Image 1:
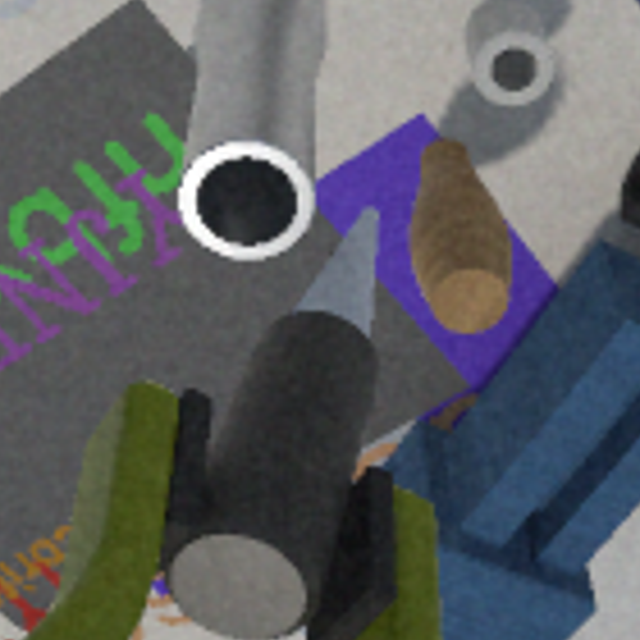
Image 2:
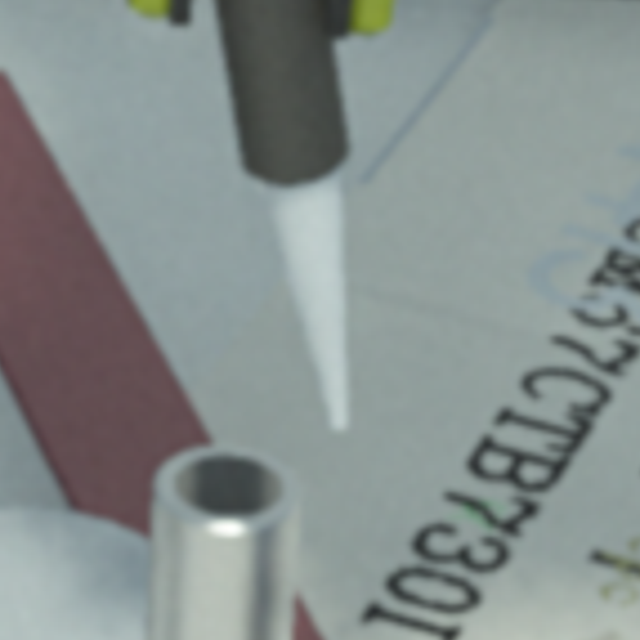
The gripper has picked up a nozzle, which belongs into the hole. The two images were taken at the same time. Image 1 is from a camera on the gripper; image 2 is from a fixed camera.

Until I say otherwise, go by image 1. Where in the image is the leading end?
(370, 214)
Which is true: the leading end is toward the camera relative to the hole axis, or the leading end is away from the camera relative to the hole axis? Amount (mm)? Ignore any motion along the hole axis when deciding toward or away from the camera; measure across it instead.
Toward, 1 mm
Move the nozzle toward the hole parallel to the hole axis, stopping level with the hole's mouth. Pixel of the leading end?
(369, 198)
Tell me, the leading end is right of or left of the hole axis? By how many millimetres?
Right, 15 mm
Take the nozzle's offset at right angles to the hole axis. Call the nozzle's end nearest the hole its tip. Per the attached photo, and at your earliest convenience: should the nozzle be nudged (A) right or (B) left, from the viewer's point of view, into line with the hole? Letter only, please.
B
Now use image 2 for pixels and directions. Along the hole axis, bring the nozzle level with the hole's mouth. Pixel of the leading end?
(336, 451)
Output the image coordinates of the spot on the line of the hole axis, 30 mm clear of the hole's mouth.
(244, 262)
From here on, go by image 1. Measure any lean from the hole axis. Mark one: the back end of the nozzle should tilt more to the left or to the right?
right
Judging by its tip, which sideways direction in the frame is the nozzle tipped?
Right
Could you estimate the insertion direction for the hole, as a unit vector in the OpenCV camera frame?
[-0.02, -0.40, 0.91]
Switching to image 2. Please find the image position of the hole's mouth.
(228, 485)
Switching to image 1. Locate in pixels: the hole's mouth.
(246, 202)
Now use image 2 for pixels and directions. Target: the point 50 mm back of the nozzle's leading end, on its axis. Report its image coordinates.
(278, 48)
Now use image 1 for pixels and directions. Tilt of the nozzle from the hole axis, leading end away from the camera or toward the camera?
Away
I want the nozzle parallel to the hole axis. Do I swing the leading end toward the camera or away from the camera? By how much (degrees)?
Toward, 6 degrees
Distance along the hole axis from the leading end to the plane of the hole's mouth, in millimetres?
4 mm
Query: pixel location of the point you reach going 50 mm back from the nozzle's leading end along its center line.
(289, 444)
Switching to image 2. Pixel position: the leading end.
(339, 424)
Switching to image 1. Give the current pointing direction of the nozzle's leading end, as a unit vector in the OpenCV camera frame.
[0.16, -0.30, 0.94]
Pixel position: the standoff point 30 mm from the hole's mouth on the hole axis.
(234, 345)
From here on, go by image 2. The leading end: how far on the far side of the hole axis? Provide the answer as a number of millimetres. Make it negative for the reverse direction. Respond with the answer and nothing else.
9
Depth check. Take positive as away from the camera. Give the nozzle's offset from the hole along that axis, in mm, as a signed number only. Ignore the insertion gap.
+9
